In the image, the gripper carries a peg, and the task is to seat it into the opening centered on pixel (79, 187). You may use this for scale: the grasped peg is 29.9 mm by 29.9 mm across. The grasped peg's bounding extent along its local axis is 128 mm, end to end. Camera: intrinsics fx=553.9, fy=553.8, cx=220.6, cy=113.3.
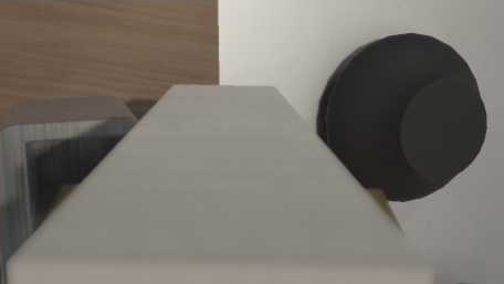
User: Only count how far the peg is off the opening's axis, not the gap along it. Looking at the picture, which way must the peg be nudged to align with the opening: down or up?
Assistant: Down
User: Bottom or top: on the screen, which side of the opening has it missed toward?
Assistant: top
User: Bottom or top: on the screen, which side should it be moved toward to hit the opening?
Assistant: bottom
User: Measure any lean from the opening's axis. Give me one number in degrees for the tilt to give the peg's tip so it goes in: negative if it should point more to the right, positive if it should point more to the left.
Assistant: +17°
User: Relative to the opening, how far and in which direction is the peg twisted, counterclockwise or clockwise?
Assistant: It's twisted 2° clockwise.
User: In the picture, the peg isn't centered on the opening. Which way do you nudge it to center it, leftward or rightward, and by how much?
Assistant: Leftward, 42.3 mm
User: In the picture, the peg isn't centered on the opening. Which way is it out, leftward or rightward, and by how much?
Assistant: Rightward, 42.3 mm
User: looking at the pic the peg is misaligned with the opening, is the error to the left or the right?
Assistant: to the right
